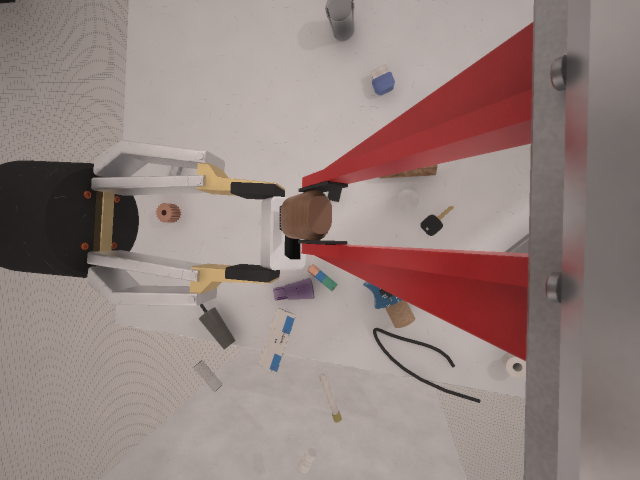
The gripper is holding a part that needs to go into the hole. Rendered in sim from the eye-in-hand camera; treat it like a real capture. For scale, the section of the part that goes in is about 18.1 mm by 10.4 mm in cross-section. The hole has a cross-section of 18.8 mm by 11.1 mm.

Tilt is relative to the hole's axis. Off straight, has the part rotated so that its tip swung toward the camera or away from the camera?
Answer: Away from the camera
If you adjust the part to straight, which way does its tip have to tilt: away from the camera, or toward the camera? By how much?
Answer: Toward the camera, 9 degrees
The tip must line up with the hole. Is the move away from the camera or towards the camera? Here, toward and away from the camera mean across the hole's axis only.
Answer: away
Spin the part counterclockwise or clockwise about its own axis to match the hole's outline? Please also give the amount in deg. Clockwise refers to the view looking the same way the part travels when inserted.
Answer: 0°
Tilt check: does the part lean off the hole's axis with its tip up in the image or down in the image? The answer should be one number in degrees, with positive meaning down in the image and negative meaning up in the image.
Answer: -1
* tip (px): (288, 218)
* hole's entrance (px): (292, 244)
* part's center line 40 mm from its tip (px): (315, 215)
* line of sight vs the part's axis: 18°
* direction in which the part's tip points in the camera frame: [-0.40, -0.04, 0.91]
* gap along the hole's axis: 11 mm
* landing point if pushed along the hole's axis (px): (279, 219)
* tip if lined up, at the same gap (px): (301, 245)
